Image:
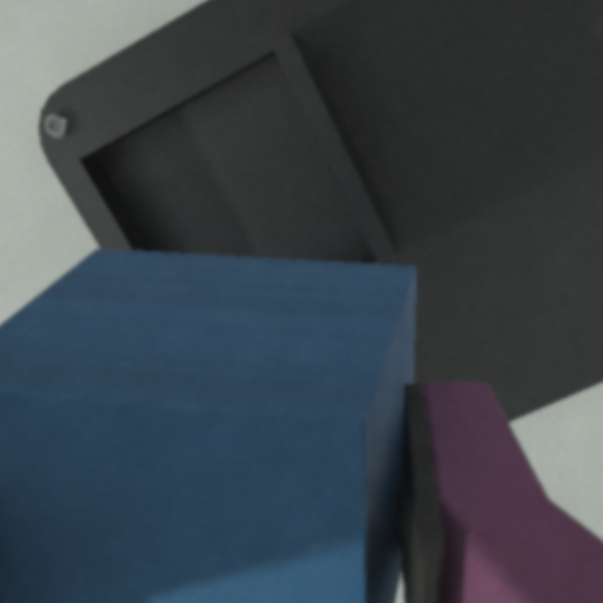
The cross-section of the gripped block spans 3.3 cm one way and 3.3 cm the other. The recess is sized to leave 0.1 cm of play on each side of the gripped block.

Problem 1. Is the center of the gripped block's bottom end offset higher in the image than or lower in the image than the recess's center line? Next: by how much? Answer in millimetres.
Lower, 13.2 mm
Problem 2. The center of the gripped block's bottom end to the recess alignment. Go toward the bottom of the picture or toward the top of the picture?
Up
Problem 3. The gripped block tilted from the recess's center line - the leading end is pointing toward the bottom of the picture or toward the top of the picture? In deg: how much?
Up, 10 degrees
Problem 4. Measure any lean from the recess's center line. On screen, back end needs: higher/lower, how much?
Higher, 10°
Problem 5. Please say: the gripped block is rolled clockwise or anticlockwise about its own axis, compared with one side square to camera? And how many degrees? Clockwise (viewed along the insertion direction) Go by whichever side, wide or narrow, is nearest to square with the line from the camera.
Anticlockwise, 28 degrees
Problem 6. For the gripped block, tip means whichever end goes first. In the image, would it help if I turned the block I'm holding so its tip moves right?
No
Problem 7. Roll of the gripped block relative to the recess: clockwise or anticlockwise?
Clockwise
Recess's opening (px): (230, 211)
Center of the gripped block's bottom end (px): (263, 399)
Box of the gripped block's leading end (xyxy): [96, 248, 416, 533]
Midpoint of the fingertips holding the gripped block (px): (223, 466)
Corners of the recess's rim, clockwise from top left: (78, 159), (273, 49), (377, 261), (192, 351)
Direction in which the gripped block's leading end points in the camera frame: [0.18, -0.52, 0.84]
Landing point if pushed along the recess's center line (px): (305, 293)
